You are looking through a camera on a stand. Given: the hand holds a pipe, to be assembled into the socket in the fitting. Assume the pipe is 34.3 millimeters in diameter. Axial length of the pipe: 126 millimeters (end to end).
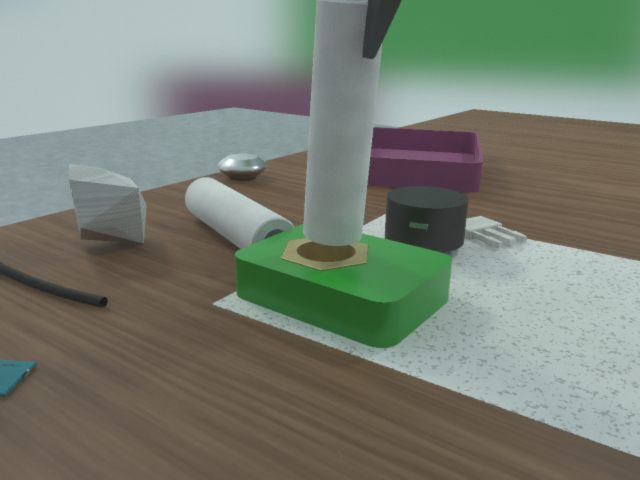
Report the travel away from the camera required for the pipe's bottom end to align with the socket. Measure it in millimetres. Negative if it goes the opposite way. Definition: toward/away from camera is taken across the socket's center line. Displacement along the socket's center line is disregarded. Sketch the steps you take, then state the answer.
Lower end at (332, 233), socket at (326, 250)
Gap along the axis ≈ 12.5 mm
Pushed straight in, it lands at (332, 253)
Its miss has a component of 2.4 px toward the camera
Scale that way ≈ 0.61 px/mm
Offset = 2.4 / 0.61 = 3.9 mm
So: +3.9

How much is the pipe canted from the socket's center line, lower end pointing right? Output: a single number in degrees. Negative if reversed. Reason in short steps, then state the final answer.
Lower end at (332, 233)
50 mm back along its center line: (339, 149)
If it were straight, that would be at (334, 148)
The difference has a component of 4.9 px right
At about 1.82 px/mm, that's 4.9 / 1.82 = 2.7 mm
Its top leans asin(2.7 / 50) = 3° that way, so its lower end points left
So: -3

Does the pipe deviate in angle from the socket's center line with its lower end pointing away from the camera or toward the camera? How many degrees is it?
away, 4°

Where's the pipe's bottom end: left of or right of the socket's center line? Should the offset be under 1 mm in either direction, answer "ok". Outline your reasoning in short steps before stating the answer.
Lower end at (332, 233), socket at (326, 250)
Gap along the axis ≈ 12.5 mm
Pushed straight in, it lands at (332, 253)
Its miss has a component of 5.9 px right
Scale that way ≈ 1.69 px/mm
Offset = 5.9 / 1.69 = 3.5 mm
So: right
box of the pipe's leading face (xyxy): [303, 221, 361, 245]
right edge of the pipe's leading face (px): (361, 235)
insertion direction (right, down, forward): [-0.01, 0.94, 0.34]
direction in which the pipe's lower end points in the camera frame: [-0.07, 0.91, 0.42]
